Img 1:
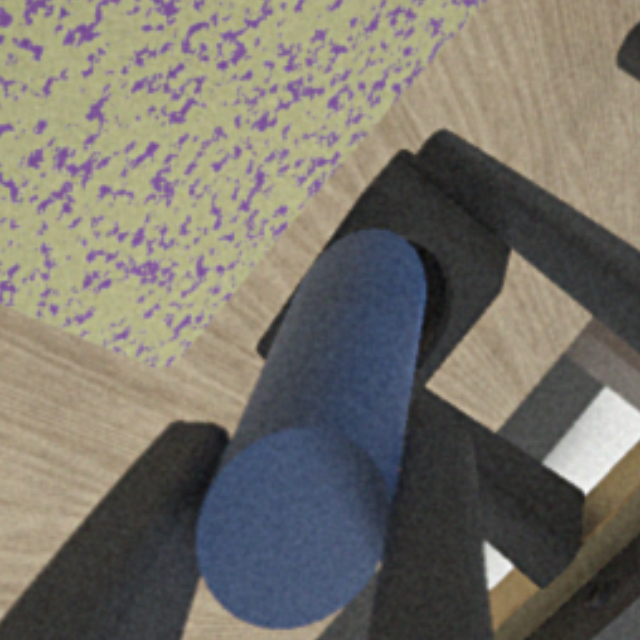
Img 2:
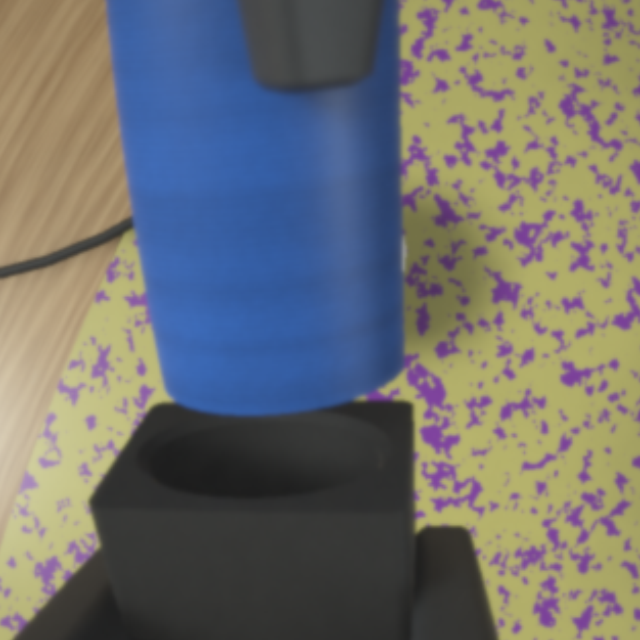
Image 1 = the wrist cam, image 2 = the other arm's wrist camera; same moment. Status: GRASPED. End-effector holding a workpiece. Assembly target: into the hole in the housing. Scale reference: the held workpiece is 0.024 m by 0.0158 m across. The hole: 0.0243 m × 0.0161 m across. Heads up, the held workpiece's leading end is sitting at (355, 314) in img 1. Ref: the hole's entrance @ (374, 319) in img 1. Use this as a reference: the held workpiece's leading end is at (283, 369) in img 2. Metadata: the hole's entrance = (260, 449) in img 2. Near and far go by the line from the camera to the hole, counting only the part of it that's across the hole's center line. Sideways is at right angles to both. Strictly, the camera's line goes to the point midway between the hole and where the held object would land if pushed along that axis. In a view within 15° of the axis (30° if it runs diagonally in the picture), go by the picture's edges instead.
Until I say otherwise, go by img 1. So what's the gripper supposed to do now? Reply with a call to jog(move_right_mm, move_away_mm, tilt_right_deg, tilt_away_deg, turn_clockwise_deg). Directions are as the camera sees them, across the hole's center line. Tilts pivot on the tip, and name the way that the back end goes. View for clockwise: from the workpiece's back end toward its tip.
jog(2.4, 2.8, -6, -1, 10)
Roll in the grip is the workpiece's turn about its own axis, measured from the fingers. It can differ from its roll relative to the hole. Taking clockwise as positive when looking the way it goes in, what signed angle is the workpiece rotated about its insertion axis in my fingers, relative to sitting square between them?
26.1°
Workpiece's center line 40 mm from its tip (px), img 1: (296, 512)
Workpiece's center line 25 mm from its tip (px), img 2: (260, 115)
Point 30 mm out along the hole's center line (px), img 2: (232, 143)
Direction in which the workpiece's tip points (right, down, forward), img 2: [0.00, 0.82, 0.58]
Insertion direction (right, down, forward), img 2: [0.00, 0.87, 0.49]
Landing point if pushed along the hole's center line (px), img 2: (290, 436)
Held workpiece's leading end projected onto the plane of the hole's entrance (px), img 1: (368, 293)
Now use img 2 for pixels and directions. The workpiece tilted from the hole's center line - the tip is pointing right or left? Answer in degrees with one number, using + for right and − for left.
1.3
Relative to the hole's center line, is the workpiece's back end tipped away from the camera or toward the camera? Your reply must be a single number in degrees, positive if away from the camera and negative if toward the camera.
-5.9
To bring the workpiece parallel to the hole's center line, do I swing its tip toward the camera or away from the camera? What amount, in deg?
Toward, 5.9°
